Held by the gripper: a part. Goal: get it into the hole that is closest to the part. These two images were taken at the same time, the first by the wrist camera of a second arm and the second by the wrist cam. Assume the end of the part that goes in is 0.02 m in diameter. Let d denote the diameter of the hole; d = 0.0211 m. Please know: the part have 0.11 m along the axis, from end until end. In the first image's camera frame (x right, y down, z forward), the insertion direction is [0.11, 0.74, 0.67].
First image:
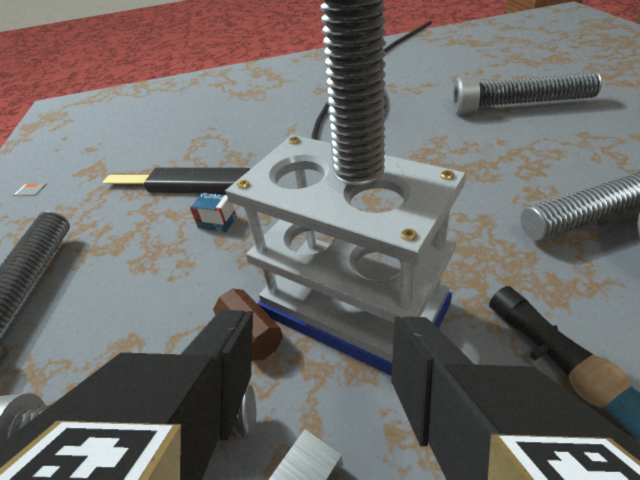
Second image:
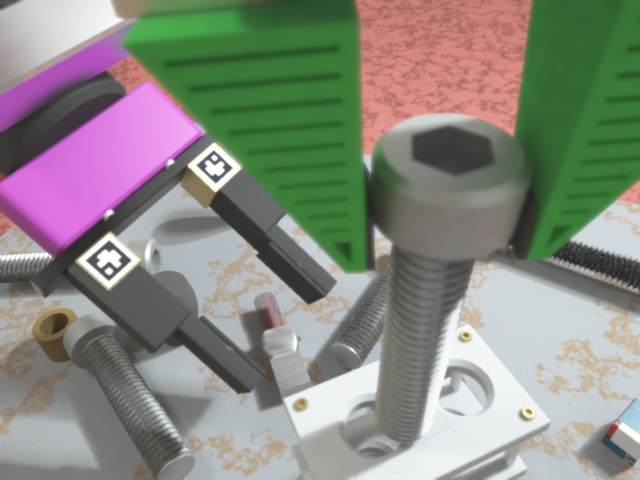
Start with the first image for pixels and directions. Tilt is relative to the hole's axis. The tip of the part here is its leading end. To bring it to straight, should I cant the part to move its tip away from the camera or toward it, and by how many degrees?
Tip away from the camera, 3°

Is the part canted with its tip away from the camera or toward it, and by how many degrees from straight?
Tip toward the camera, 3°

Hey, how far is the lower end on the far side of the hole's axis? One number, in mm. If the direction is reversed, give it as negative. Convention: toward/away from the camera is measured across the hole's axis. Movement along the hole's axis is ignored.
7.3

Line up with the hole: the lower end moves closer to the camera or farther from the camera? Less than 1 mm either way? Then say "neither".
closer

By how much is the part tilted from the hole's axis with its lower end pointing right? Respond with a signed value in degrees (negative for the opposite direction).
-1

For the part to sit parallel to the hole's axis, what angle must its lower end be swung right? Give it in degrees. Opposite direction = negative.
1
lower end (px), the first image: (358, 172)
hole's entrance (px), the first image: (376, 191)
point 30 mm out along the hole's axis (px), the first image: (374, 118)
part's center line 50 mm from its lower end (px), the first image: (353, 33)
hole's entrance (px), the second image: (374, 424)
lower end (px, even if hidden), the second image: (402, 416)
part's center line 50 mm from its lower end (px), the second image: (418, 331)
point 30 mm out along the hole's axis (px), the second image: (376, 376)
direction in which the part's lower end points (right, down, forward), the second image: [0.02, 0.72, 0.69]
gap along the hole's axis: 4.1 mm
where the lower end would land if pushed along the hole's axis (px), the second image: (401, 422)
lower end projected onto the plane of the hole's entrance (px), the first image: (359, 181)

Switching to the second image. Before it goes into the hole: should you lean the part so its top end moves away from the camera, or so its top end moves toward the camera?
away

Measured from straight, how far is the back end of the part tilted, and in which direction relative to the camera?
2°, toward the camera
